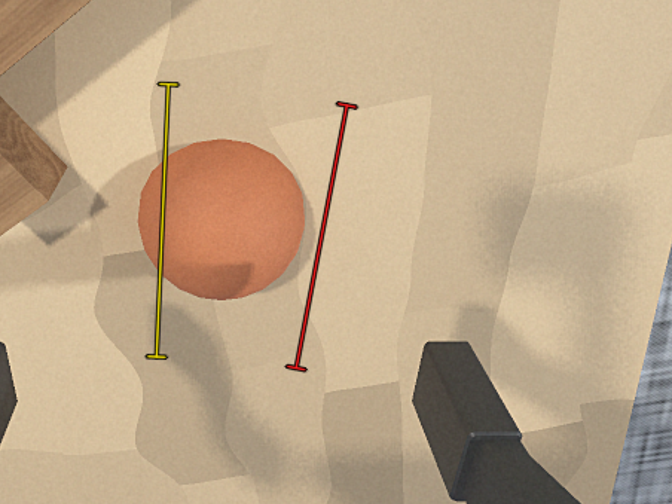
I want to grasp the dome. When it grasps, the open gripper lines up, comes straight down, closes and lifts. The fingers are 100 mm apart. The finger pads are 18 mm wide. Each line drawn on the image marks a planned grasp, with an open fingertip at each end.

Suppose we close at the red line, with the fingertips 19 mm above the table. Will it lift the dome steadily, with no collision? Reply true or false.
false
